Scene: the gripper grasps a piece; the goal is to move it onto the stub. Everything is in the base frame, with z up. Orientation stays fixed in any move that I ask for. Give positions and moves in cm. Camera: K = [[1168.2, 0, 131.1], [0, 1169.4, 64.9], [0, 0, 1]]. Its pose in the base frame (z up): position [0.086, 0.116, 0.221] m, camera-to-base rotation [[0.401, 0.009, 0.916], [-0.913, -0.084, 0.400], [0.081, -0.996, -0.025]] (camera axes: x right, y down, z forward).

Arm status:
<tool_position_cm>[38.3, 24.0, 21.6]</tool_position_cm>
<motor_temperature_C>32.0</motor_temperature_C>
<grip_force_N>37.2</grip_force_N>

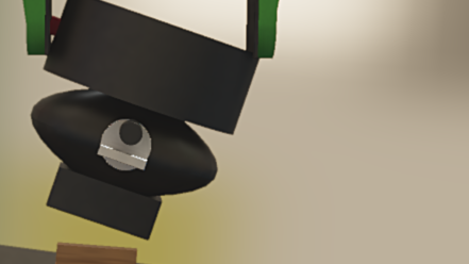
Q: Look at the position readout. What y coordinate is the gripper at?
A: 24.0
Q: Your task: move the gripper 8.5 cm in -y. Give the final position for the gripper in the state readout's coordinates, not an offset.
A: [38.3, 15.5, 21.6]
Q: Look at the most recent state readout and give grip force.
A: 37.2 N
